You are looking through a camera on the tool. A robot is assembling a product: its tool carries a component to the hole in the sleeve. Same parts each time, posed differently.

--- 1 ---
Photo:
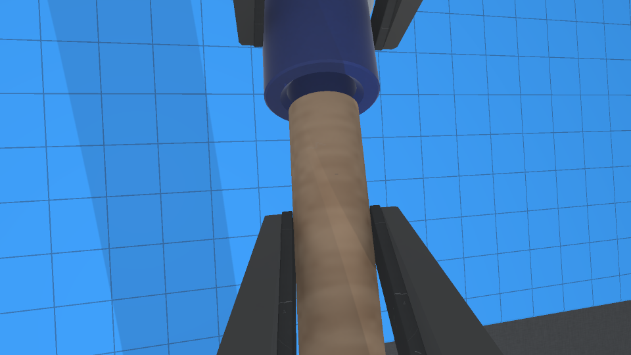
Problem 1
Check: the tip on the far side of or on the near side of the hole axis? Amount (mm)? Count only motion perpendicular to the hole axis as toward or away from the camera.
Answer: 0.0 mm

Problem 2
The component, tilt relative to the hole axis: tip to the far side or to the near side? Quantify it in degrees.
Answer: 0 degrees

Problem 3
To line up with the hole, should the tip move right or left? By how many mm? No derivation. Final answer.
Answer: 0.0 mm

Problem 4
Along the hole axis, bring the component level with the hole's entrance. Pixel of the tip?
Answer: [322, 97]

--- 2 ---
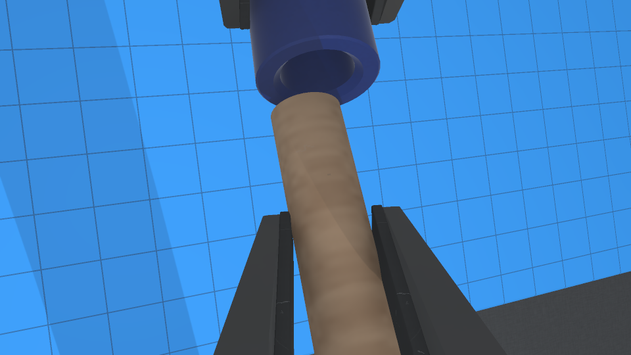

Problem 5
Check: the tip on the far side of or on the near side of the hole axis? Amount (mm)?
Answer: Far side, 8.0 mm

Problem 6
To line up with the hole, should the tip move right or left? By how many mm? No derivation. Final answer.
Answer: Right, 3.7 mm

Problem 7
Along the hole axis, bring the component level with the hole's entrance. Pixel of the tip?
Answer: [304, 103]

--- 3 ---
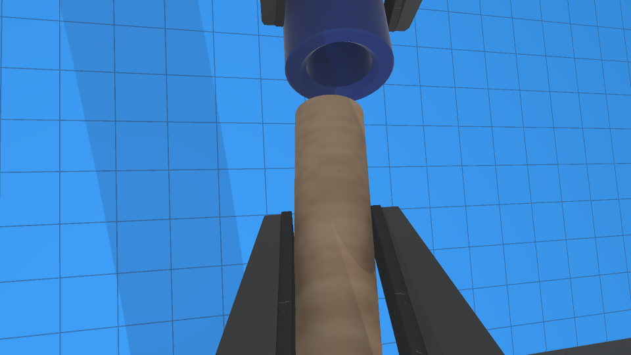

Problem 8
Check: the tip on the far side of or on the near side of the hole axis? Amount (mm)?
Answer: Far side, 0.3 mm

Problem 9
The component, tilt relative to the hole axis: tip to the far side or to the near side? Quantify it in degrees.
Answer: 0 degrees

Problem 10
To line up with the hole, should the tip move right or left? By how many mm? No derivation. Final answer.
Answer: Right, 3.3 mm

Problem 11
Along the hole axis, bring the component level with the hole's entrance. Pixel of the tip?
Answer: [324, 73]

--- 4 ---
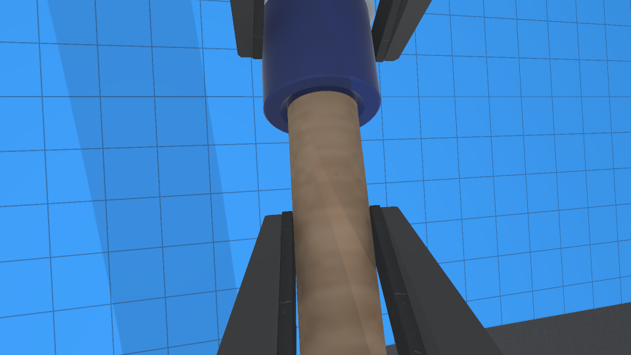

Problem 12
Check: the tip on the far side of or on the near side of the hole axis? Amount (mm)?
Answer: 0.0 mm

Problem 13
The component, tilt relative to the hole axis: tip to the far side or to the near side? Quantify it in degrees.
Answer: 0 degrees

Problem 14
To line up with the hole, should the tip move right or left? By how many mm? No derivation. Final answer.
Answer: 0.0 mm

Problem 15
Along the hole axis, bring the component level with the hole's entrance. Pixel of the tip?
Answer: [322, 110]

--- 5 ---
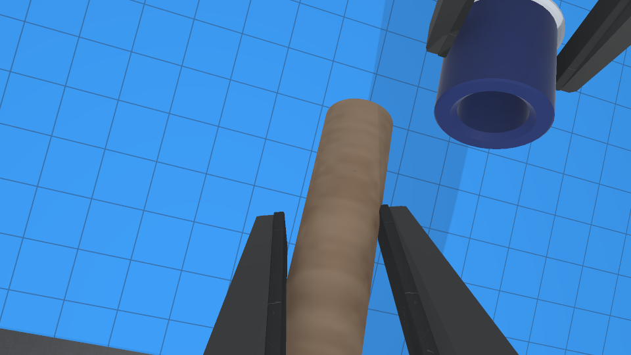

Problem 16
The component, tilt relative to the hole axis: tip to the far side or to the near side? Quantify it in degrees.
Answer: Far side, 6 degrees

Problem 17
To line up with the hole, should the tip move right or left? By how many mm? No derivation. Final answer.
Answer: Right, 27.3 mm

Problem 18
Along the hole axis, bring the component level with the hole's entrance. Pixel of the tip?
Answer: [365, 95]
